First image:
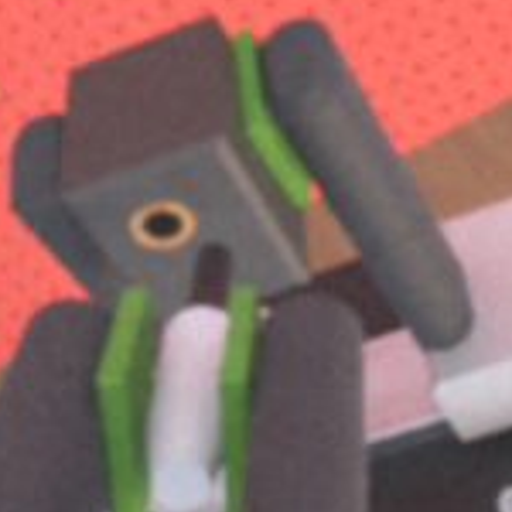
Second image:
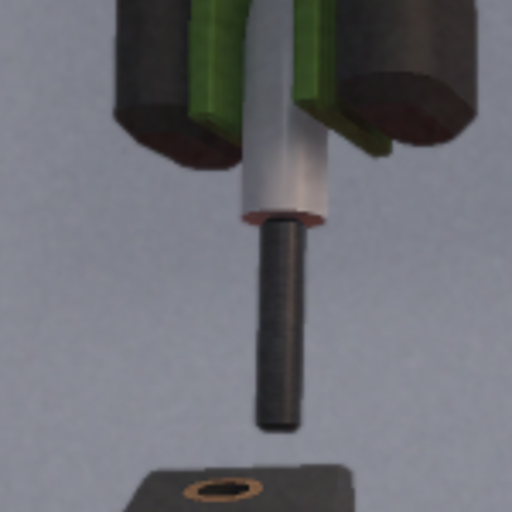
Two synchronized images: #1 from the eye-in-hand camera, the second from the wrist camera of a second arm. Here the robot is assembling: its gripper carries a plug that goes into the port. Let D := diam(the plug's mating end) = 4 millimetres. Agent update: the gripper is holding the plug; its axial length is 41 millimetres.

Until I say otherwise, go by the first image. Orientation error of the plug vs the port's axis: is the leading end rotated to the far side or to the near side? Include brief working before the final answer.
Leading end at [214, 256]
30 mm back along its center line: [192, 410]
If it were straight, that would be at [225, 494]
The difference has a component of 68.6 px to the near side
At about 7.0 px/mm, that's 68.6 / 7.0 = 9.8 mm
Its back end leans asin(9.8 / 30) = 19° that way, so its leading end points to the far side
Answer: far side

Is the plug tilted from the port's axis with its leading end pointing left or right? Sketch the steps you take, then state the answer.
Leading end at [214, 256]
30 mm back along its center line: [192, 410]
If it were straight, that would be at [225, 494]
The difference has a component of 31.1 px left
At about 11.28 px/mm, that's 31.1 / 11.28 = 2.8 mm
Its back end leans asin(2.8 / 30) = 5° that way, so its leading end points right
Answer: right

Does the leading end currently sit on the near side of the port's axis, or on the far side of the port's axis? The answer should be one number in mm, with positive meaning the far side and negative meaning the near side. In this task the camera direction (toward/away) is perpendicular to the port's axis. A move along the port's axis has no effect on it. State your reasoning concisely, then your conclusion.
The first image: leading end at [214, 256], port at [162, 225]
The second image: leading end at [278, 432], port at [223, 490]
Let g be the gap along the axis, d the offset away from the first image's camera, and s the offset to the right in the first image
s ≈ 5.5 mm
In the first image it looks 3.4 mm out along the axis: 0.7 g + 0.72 d - 0.02 s = 3.4
In the second image it looks 4.5 mm out along the axis: 0.96 g - 0.24 d - 0.15 s = 4.5
Solving: g = 5.4 mm, d = -0.4 mm
Answer: -0.4
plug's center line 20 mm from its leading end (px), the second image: [284, 196]
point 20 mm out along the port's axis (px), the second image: [207, 257]
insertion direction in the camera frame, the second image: [0.04, 0.97, 0.24]
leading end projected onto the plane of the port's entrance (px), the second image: [281, 494]
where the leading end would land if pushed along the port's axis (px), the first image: [213, 221]

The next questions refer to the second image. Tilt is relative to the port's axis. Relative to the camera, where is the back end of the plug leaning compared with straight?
Away from the camera

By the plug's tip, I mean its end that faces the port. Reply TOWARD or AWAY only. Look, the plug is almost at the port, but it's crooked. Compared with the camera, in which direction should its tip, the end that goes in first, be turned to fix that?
AWAY

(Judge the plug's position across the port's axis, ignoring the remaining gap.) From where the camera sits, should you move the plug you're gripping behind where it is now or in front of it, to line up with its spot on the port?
Behind

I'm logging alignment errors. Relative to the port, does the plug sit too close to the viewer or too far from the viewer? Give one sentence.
It sits too close to the viewer.
